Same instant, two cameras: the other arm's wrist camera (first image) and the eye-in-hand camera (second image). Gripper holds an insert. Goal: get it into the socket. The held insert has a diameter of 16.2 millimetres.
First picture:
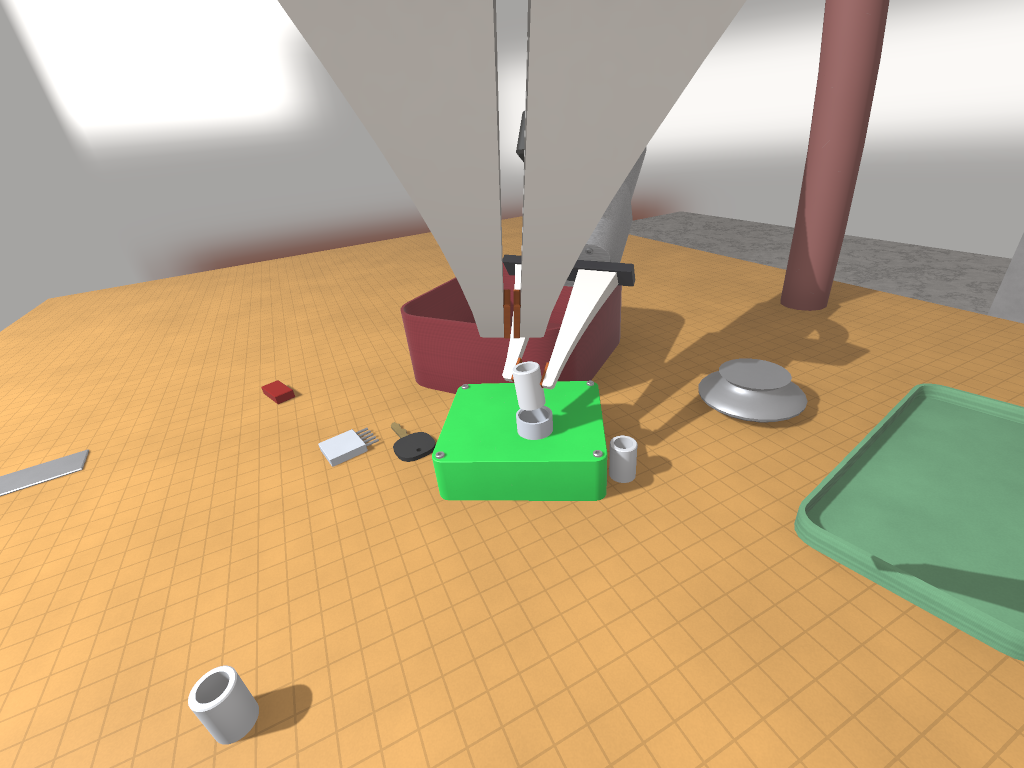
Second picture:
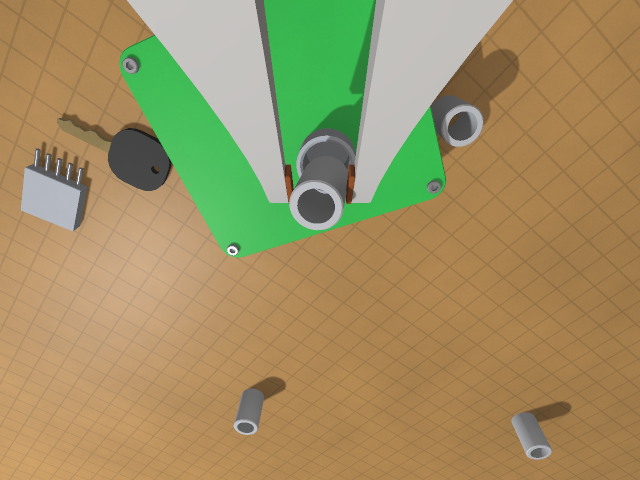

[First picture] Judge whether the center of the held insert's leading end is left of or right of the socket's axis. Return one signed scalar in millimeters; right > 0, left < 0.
-0.7

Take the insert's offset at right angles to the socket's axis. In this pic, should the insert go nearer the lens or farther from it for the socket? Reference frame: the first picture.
Farther

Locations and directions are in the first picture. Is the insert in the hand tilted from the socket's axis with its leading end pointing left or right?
Right

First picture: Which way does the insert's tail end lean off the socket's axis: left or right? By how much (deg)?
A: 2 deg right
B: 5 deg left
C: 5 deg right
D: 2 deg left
B

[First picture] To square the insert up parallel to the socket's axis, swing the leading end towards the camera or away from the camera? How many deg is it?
Away, 2 deg

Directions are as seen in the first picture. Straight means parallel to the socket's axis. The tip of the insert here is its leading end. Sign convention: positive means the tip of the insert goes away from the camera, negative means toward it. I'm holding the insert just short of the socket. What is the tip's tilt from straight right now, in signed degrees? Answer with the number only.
-2
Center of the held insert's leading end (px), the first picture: (532, 403)
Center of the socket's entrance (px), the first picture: (534, 414)
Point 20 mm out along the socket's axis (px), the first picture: (532, 385)
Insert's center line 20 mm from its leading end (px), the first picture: (526, 373)
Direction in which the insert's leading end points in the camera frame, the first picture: [0.18, 0.88, 0.44]
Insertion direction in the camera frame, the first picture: [0.09, 0.87, 0.49]
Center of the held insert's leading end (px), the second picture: (326, 178)
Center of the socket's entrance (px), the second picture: (326, 166)
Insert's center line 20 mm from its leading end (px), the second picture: (318, 201)
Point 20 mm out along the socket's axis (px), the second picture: (325, 185)
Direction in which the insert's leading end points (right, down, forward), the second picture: [0.14, -0.48, 0.86]
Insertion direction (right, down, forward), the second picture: [0.04, -0.49, 0.87]
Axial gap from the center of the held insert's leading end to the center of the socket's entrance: 8.7 mm
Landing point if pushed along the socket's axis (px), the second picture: (326, 170)
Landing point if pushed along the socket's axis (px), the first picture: (533, 415)

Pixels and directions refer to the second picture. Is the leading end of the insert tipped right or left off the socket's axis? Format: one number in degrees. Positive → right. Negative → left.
6
